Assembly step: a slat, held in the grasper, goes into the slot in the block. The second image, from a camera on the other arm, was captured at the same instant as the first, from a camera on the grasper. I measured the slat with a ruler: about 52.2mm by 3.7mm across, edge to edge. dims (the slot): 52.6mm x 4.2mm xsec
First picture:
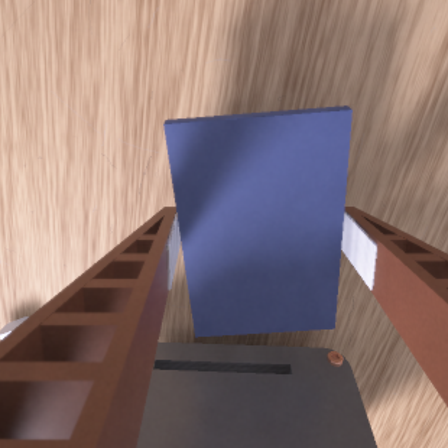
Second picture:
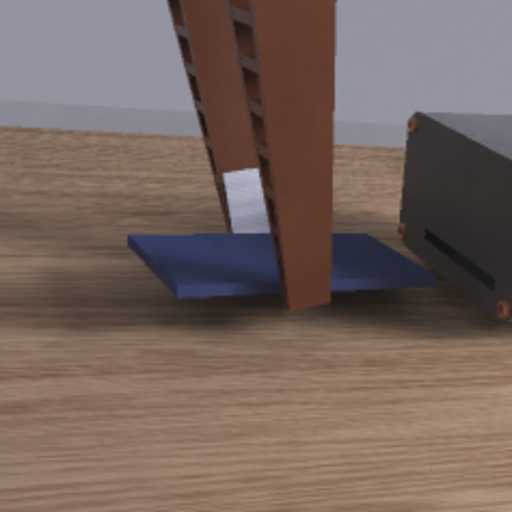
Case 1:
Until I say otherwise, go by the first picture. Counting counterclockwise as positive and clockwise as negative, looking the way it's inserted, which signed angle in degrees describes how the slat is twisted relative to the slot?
3°
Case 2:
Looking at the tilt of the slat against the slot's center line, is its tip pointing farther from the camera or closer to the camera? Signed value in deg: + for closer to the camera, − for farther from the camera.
-3
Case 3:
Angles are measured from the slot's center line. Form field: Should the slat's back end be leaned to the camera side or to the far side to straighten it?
The back end should be leaned 3° to the far side.
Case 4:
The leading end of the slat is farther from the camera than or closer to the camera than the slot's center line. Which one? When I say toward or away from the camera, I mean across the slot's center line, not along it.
farther
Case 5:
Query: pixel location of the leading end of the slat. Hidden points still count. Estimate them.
(264, 329)
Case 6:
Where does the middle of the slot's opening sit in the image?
(222, 366)
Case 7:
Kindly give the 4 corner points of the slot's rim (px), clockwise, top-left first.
(155, 359), (290, 364), (292, 374), (153, 369)
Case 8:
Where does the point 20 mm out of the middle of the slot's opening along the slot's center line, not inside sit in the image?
(222, 327)
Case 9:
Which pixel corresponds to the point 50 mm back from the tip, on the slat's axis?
(260, 218)
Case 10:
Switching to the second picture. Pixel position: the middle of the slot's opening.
(457, 258)
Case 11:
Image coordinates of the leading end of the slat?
(399, 258)
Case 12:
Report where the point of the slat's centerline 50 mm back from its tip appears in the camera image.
(262, 261)
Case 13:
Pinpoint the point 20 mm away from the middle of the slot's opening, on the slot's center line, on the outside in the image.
(404, 260)
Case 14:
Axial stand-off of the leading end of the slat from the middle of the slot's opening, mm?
14.5 mm
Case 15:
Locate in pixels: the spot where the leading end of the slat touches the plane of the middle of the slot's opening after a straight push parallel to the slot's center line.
(436, 256)
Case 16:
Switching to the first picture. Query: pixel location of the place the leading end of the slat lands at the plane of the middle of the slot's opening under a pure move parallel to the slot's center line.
(262, 356)
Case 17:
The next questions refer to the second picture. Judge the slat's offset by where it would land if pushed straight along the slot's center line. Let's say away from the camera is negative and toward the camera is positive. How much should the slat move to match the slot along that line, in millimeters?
+16.5 mm
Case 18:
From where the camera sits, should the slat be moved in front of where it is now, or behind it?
in front
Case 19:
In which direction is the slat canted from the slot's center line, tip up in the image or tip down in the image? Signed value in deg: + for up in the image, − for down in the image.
-1
